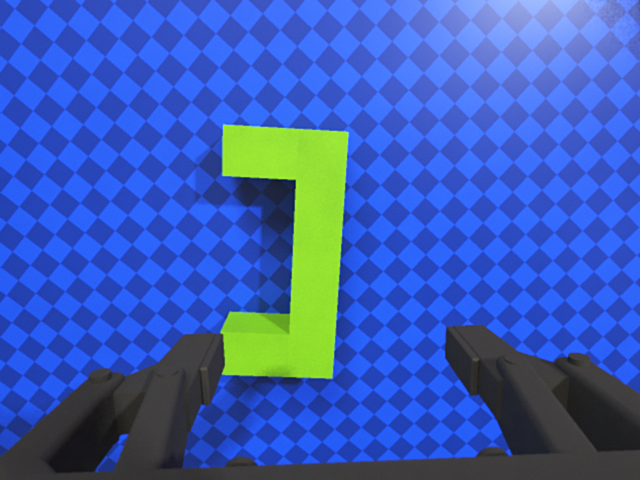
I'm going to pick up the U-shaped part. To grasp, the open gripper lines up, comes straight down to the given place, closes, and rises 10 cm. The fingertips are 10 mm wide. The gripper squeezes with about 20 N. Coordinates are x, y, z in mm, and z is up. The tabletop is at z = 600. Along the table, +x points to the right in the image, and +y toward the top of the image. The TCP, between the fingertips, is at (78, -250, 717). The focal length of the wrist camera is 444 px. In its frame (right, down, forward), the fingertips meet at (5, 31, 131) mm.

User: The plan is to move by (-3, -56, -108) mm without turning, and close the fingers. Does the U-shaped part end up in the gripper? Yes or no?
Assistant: No

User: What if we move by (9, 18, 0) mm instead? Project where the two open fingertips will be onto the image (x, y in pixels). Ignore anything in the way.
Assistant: (255, 291) and (480, 284)

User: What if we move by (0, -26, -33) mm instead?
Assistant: (241, 375) and (413, 369)

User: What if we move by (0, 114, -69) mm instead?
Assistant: (243, 4) and (407, 2)

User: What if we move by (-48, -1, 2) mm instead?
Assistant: (53, 358) and (281, 351)

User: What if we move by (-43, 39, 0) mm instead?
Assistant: (57, 217) and (296, 211)

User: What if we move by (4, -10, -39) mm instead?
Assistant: (253, 330) and (421, 324)

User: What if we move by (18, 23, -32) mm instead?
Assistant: (289, 248) and (471, 243)

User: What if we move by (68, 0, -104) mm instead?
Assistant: (389, 261) and (511, 257)
